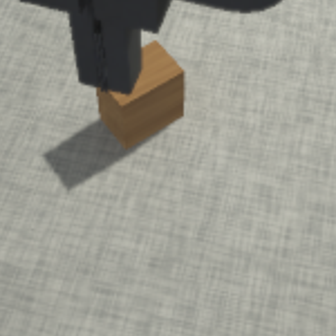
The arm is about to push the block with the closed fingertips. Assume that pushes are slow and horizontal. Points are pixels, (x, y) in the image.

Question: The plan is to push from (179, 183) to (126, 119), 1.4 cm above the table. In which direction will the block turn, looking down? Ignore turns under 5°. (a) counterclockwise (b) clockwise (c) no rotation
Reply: b
